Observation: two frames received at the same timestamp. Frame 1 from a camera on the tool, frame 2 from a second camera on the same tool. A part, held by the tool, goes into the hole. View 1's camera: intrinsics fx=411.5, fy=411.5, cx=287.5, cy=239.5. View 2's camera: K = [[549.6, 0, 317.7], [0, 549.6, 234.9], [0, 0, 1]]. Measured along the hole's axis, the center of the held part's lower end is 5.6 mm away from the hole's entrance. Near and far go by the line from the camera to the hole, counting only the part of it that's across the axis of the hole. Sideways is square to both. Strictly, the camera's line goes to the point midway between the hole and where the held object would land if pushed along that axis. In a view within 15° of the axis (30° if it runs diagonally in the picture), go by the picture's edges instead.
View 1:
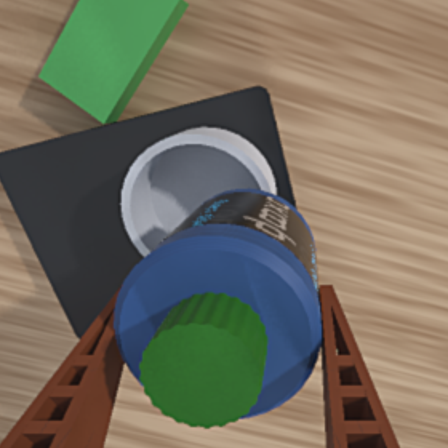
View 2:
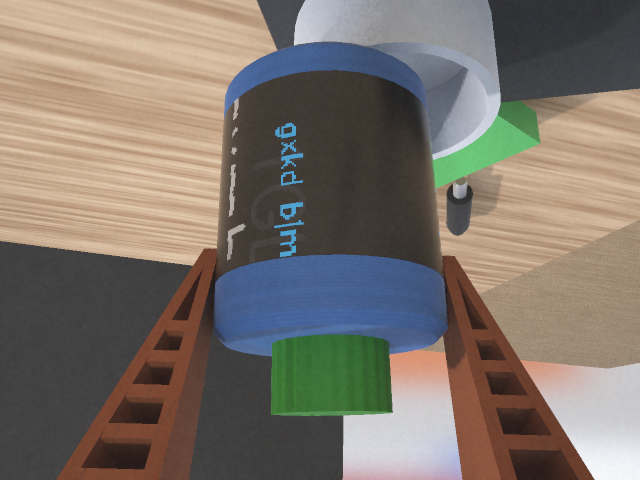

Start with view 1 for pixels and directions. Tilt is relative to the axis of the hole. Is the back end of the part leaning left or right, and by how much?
Left, 3°

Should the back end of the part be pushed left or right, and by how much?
Right, 3°

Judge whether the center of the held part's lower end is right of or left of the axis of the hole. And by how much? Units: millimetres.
Right, 19.7 mm

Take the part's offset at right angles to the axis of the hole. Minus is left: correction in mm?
-19.7 mm

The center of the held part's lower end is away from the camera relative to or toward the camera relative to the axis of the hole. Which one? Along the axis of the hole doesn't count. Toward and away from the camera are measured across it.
Away

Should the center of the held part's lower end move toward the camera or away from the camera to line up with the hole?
Toward

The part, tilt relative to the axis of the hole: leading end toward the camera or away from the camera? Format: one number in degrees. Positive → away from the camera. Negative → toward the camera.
1

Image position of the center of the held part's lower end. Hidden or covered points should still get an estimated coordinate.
(248, 253)

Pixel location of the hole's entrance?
(198, 212)

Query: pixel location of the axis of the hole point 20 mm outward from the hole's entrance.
(184, 233)

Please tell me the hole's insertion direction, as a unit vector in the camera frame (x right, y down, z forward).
[-0.01, -0.35, 0.94]

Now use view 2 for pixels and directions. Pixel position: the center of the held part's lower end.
(325, 101)

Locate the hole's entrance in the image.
(392, 114)

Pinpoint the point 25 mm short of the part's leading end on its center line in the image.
(327, 209)

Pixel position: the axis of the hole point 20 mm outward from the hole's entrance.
(394, 189)

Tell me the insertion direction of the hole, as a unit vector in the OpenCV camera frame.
[0.03, -0.92, 0.38]

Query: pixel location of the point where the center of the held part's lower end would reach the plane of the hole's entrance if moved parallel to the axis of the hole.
(326, 80)

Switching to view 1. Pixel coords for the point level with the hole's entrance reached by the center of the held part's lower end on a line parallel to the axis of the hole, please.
(250, 246)

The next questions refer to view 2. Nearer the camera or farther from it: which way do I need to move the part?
Farther from it.
